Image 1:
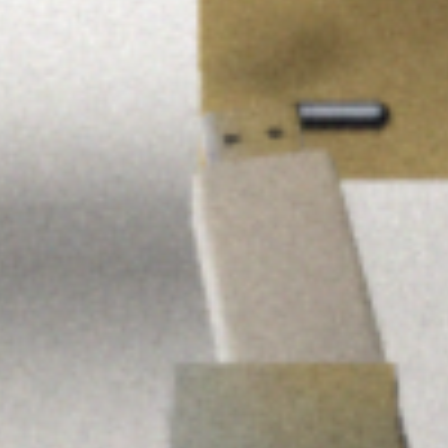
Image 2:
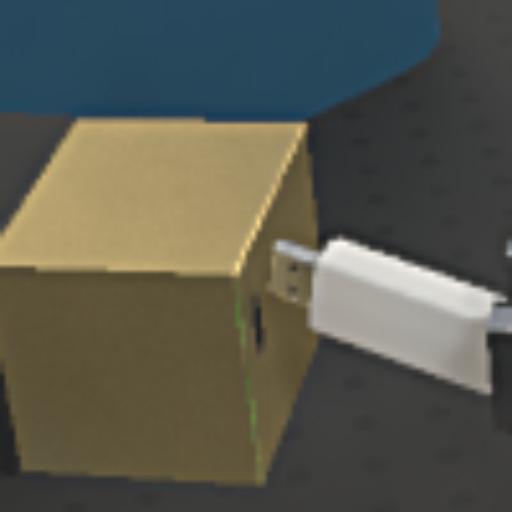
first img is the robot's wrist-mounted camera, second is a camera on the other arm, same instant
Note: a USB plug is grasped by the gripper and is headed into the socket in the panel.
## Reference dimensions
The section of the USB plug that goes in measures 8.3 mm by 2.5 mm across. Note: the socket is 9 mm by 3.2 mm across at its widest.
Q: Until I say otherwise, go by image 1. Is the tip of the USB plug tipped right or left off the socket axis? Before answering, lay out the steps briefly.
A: Tip at (246, 114)
20 mm back along its center line: (292, 320)
If it were straight, that would be at (242, 277)
The difference has a component of 49.9 px right
At about 13.33 px/mm, that's 49.9 / 13.33 = 3.7 mm
Its tail end leans asin(3.7 / 20) = 11° that way, so its tip points left
Final answer: Left
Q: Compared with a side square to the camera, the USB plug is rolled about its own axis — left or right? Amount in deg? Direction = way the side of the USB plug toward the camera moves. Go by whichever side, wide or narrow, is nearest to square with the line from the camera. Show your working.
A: Across its tip, its midline runs from (198, 121) to (294, 108)
Square to the camera, that would run from (198, 126) to (294, 103)
So it's rolled about 9° right
Final answer: Right, 9°
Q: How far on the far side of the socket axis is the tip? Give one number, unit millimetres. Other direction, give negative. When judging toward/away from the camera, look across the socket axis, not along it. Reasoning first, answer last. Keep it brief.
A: Image 1: tip at (246, 114), socket at (339, 116)
Image 2: tip at (274, 266), socket at (258, 323)
Let g be the gap along the axis, d the offset away from image 1's camera, and s the offset to the right in image 1
s ≈ -7.8 mm
In image 1 it looks -0.4 mm out along the axis: 0.58 g + 0.81 d + 0.03 s = -0.4
In image 2 it looks 1.9 mm out along the axis: 0.97 g - 0.21 d + 0.14 s = 1.9
Solving: g = 2.6 mm, d = -2.1 mm
Final answer: -2.1
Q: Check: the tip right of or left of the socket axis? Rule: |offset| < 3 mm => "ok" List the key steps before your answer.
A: Tip at (246, 114), socket at (339, 116)
Gap along the axis ≈ 2.7 mm
Pushed straight in, it lands at (247, 95)
Its miss has a component of 91.9 px left
Scale that way ≈ 11.77 px/mm
Offset = 91.9 / 11.77 = 7.8 mm
Final answer: Left
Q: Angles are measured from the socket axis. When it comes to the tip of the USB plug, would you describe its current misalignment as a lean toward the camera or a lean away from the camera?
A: Toward
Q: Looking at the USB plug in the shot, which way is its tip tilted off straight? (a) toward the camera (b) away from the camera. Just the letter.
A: a
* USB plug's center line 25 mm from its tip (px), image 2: (448, 328)
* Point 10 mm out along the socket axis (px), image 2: (331, 326)
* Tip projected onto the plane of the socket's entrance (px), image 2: (255, 265)
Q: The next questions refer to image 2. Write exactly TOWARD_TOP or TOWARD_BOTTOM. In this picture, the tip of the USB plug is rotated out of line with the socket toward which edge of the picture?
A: TOWARD_TOP
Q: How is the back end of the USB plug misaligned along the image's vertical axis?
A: Tilted down
